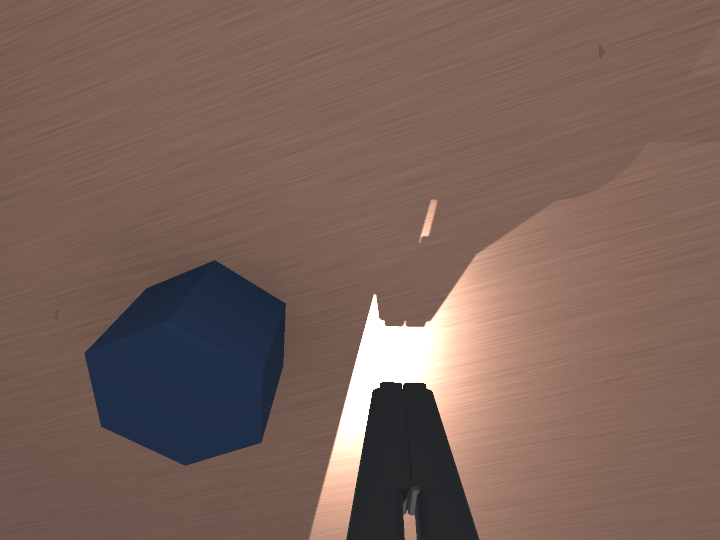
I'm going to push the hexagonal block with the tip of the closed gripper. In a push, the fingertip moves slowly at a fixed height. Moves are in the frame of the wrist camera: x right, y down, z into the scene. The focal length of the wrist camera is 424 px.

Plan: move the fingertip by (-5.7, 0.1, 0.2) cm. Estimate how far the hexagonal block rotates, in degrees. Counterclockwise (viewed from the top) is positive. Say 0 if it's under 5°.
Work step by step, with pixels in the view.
The push goes from (401, 396) to (207, 398).
In the view, it goes mostly left.
The center of mass is at (200, 360). Projected to the push's height, it's at (192, 374).
The push's line passes below the center of mass.
Pushing left, below the center of mass, turns it clockwise.
Answer: -27

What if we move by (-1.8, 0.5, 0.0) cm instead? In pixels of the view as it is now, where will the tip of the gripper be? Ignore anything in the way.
(338, 414)

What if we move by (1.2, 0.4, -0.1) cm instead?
(444, 413)

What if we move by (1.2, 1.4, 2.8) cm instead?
(426, 411)
